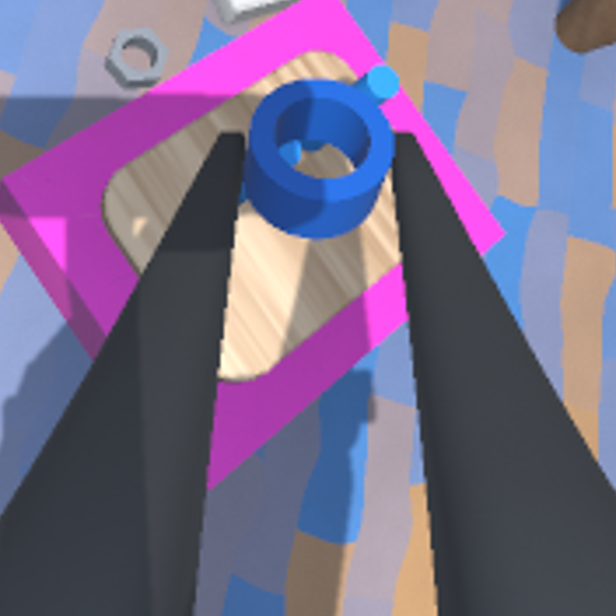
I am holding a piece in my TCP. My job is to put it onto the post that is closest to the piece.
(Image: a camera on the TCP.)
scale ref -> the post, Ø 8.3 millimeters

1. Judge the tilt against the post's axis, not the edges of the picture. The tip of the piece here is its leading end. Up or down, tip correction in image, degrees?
Up 17°
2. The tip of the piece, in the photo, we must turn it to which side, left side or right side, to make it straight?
left
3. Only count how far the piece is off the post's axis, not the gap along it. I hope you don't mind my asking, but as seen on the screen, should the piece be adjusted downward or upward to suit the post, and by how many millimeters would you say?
Upward, 9.7 mm
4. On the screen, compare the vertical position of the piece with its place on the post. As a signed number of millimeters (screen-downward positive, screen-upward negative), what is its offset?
+9.7 mm
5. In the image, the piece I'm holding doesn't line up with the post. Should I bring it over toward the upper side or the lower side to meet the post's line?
upper
